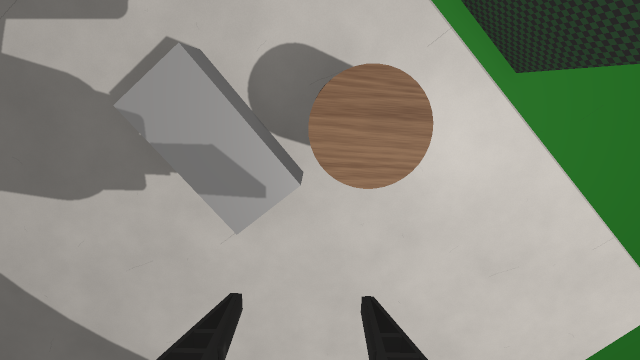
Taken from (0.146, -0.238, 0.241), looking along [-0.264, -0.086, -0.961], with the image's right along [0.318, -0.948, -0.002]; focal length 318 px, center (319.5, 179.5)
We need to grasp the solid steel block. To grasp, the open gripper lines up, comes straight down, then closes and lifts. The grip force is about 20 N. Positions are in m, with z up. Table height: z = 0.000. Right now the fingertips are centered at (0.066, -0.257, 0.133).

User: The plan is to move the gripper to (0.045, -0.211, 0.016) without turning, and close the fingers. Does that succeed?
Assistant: No

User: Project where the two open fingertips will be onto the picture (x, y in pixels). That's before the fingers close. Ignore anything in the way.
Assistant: (213, 207) and (275, 208)

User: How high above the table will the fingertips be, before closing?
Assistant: 0.016 m
